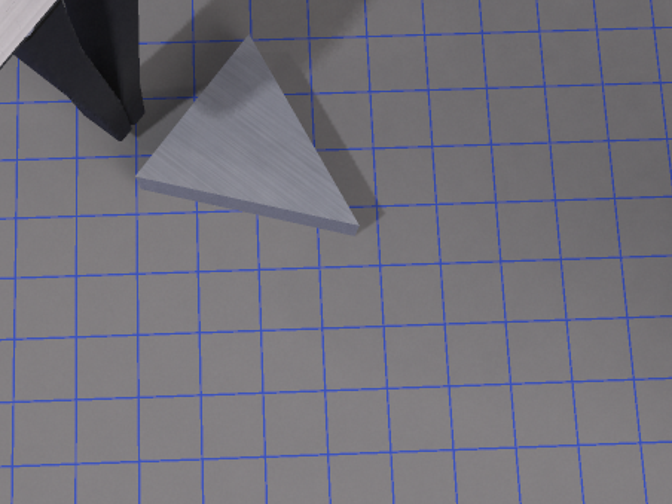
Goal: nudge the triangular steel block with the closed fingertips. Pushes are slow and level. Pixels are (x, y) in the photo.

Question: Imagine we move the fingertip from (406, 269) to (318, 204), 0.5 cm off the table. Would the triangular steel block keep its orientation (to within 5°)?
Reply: Yes
